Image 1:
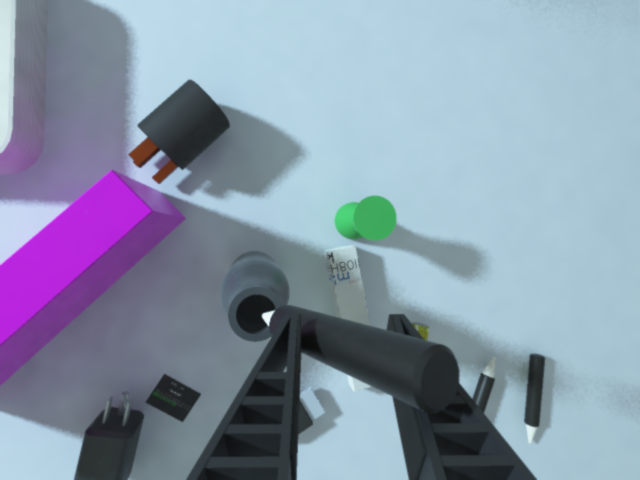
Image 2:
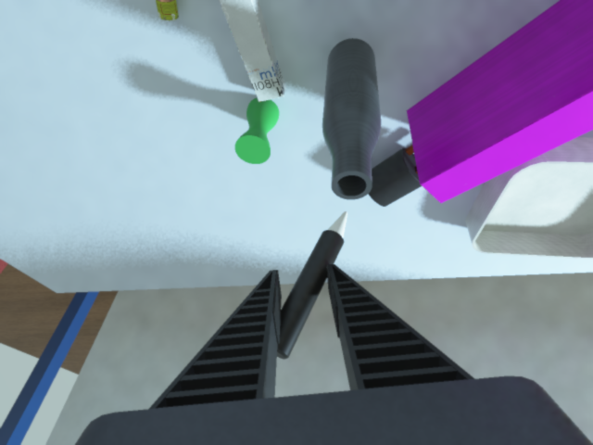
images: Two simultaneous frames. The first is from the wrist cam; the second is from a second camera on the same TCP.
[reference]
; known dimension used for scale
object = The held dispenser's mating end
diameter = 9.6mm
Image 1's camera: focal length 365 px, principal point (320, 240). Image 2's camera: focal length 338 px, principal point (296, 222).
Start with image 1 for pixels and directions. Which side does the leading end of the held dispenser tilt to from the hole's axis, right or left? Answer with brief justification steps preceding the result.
Leading end at (264, 315)
50 mm back along its center line: (344, 345)
If it were straight, that would be at (272, 364)
The difference has a component of 75.2 px right
At about 4.19 px/mm, that's 75.2 / 4.19 = 17.9 mm
Its tail end leans asin(17.9 / 50) = 21° that way, so its leading end points left
So: Left
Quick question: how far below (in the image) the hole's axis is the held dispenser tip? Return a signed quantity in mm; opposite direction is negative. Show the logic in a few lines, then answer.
Leading end at (264, 315), hole at (256, 314)
Gap along the axis ≈ 16.7 mm
Pushed straight in, it lands at (263, 306)
Its miss has a component of 7.3 px toward the top of the picture
Scale that way ≈ 2.45 px/mm
Offset = 7.3 / 2.45 = 3.0 mm
So: -3.0
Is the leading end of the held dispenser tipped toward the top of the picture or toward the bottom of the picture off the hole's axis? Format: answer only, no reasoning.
Down
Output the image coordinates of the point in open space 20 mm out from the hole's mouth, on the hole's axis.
(257, 326)
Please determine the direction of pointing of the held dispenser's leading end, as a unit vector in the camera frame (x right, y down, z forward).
[-0.52, 0.03, 0.85]
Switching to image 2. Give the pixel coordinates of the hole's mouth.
(351, 186)
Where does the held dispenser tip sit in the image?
(345, 212)
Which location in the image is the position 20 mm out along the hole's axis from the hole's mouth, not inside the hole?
(351, 213)
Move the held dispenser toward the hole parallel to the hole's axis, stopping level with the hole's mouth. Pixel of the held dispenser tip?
(346, 189)
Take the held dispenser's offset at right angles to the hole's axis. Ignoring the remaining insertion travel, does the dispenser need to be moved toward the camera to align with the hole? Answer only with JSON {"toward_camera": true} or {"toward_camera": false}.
{"toward_camera": true}
